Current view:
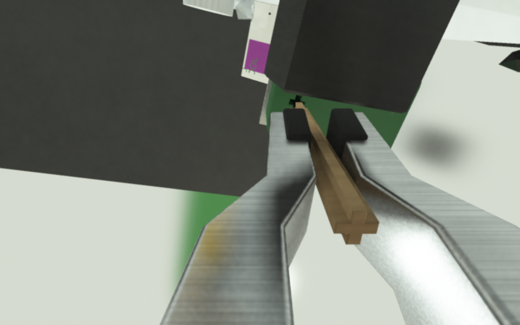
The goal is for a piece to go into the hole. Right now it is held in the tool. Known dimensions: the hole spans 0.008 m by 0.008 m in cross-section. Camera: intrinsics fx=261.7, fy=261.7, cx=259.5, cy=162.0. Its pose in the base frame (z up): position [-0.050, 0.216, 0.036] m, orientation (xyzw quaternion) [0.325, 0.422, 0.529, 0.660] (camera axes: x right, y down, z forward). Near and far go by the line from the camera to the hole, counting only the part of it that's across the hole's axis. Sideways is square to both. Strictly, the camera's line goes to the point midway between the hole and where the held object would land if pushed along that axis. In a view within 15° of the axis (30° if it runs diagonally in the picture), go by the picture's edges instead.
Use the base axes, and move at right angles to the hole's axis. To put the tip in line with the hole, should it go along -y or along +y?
+y
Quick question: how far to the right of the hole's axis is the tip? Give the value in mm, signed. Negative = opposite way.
-1.1
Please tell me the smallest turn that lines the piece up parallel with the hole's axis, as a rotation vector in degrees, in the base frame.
[0, 0, 0]
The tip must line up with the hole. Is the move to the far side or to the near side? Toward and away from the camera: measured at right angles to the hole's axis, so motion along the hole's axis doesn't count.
Far side
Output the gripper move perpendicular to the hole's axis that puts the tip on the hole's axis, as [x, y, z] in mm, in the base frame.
[0.1, 1.7, 0.2]
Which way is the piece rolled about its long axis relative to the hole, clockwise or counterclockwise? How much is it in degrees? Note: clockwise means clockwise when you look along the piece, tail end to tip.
12° counterclockwise
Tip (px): (298, 110)
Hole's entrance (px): (297, 103)
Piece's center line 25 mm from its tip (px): (307, 129)
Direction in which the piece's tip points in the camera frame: [0.00, -0.44, 0.90]
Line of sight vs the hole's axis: 16°
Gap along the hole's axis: 16.6 mm
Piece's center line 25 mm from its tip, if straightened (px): (307, 129)
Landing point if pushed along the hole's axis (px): (293, 102)
